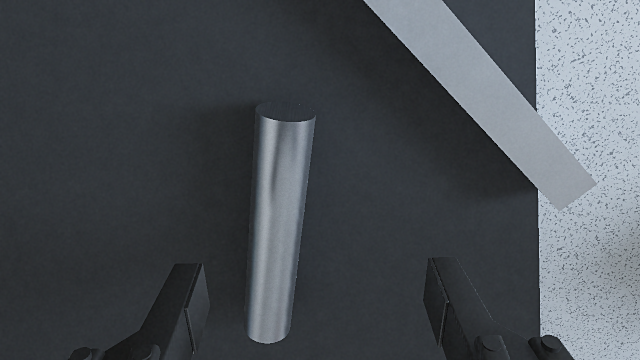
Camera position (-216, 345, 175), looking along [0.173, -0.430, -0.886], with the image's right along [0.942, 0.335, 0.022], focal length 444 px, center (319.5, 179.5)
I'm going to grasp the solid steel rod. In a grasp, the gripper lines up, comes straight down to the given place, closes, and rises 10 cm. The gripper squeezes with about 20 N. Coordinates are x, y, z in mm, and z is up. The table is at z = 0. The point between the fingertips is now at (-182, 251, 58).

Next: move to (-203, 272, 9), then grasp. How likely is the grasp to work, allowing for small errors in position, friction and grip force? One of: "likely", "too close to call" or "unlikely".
likely

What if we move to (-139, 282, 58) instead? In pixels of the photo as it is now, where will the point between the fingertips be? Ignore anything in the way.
(472, 244)

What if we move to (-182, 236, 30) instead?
(301, 263)

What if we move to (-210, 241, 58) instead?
(226, 283)

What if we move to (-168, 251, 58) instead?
(354, 292)
